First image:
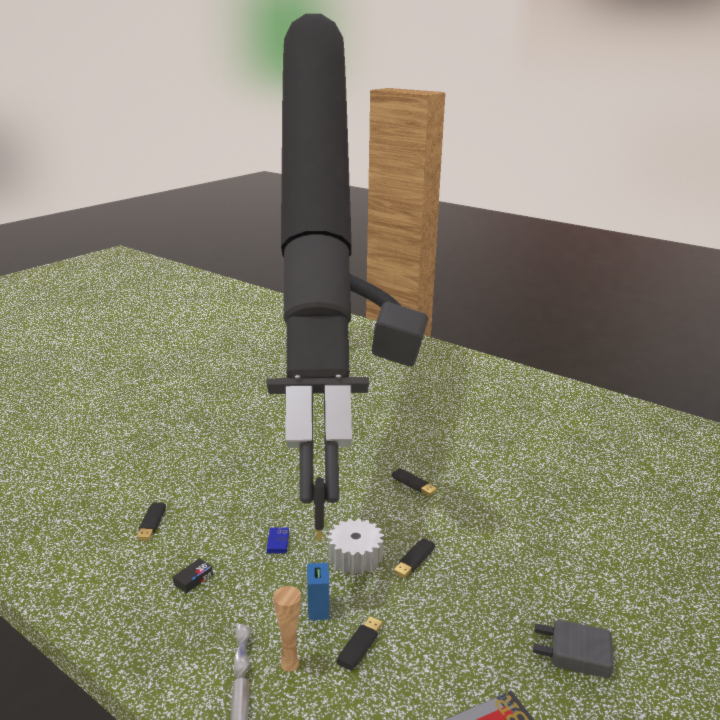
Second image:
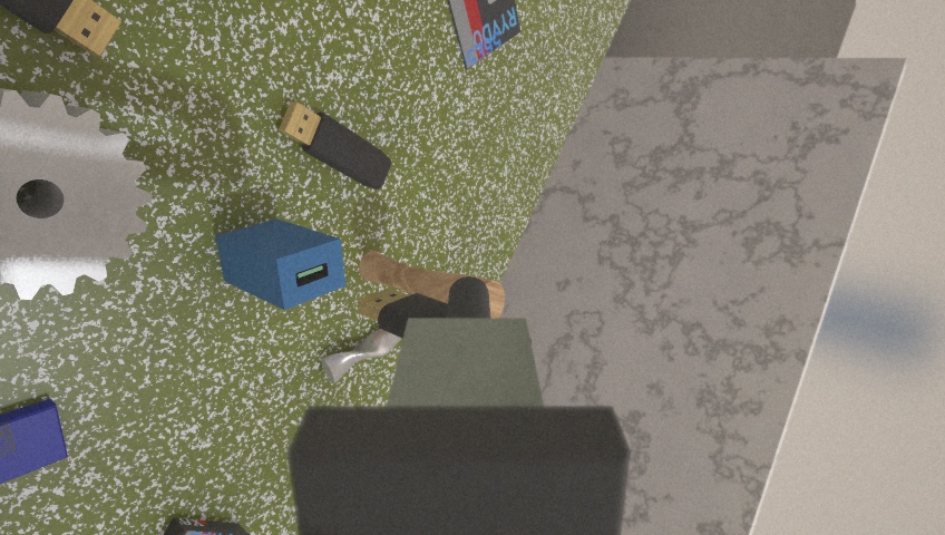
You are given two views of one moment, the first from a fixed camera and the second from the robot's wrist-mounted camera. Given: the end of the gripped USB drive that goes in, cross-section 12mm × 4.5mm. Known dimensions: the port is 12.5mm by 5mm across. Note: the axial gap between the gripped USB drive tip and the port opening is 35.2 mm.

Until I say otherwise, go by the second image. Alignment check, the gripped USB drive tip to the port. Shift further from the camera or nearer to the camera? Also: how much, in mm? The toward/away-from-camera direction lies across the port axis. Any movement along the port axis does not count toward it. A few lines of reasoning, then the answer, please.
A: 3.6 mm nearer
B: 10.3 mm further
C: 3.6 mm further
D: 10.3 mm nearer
The second image: tip at (373, 300), port at (312, 274)
The first image: tip at (319, 536), port at (317, 572)
Let g be the gap along the axis, d the offset away from the second image's camera, and s the offset downward in the second image
s ≈ 0.4 mm
In the second image it looks 19.0 mm out along the axis: 0.62 g + 0.79 d = 19.0
In the first image it looks 28.2 mm out along the axis: 0.74 g - 0.55 d + 0.38 s = 28.2
Solving: g = 35.2 mm, d = -3.6 mm
So: C
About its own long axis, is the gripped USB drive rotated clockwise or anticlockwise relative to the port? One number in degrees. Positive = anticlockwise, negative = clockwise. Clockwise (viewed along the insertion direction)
-2
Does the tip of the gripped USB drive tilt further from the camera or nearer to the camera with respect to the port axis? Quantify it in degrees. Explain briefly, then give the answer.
If it were straight, the gripped USB drive would be seen about 44° from end-on
It's seen about 42° from end-on
Its back end leans 44 - 42 = 2° nearer to the camera, so its tip points further from the camera
So: 2° further
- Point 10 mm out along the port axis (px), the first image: (317, 563)
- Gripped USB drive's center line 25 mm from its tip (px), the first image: (319, 511)
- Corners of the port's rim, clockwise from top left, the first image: (314, 567), (320, 567), (320, 577), (314, 578)
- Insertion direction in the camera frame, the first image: [-0.01, 0.90, 0.43]
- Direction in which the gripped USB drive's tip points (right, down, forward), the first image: [-0.03, 0.92, 0.39]
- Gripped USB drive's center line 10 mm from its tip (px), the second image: (396, 309)
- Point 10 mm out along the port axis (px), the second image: (330, 281)
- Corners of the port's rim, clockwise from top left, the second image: (295, 273), (326, 262), (328, 275), (297, 287)
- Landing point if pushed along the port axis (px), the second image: (304, 272)
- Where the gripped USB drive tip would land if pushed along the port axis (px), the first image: (319, 570)
